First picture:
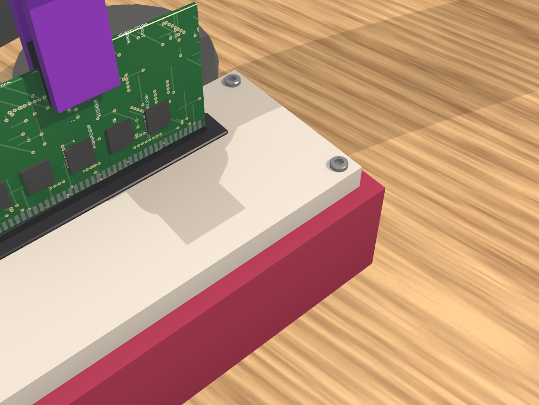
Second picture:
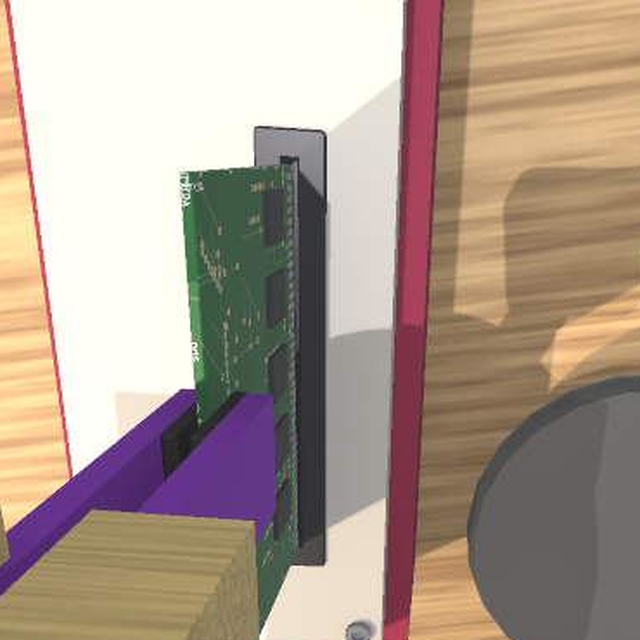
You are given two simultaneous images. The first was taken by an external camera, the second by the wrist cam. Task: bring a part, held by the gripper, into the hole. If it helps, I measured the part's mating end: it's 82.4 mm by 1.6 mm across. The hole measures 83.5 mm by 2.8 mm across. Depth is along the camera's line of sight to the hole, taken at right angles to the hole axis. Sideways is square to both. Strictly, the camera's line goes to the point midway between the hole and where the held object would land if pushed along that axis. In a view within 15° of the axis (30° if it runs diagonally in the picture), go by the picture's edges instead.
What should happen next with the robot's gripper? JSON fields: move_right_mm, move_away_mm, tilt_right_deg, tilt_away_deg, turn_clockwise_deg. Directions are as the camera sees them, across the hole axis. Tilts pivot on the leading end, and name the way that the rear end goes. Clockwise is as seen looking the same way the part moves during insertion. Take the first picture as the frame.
{"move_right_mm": -0.3, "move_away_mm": -0.3, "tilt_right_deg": -1, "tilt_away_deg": 2, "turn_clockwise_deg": 0}
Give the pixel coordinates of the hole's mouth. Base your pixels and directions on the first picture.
(101, 183)
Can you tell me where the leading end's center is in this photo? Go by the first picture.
(101, 178)
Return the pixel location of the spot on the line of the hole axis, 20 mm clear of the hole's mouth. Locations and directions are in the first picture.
(88, 138)
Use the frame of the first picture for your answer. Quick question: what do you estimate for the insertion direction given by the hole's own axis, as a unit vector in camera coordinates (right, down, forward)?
[0.01, 0.66, 0.75]
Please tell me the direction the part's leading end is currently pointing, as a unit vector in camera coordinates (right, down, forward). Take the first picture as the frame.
[-0.02, 0.65, 0.76]
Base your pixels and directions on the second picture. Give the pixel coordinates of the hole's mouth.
(292, 371)
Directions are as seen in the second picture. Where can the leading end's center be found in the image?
(291, 375)
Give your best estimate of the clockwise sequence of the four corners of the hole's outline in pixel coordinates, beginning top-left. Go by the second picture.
(282, 162), (296, 163), (301, 543), (289, 542)
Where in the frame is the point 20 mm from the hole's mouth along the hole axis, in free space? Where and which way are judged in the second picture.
(269, 402)
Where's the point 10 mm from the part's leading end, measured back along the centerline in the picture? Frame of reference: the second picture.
(278, 391)
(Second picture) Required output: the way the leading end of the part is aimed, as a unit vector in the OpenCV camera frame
[0.03, -0.35, 0.93]
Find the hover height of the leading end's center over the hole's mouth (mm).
1.8 mm
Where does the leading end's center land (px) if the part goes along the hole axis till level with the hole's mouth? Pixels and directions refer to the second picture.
(293, 373)
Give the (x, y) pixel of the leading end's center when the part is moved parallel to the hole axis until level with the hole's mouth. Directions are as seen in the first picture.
(102, 182)
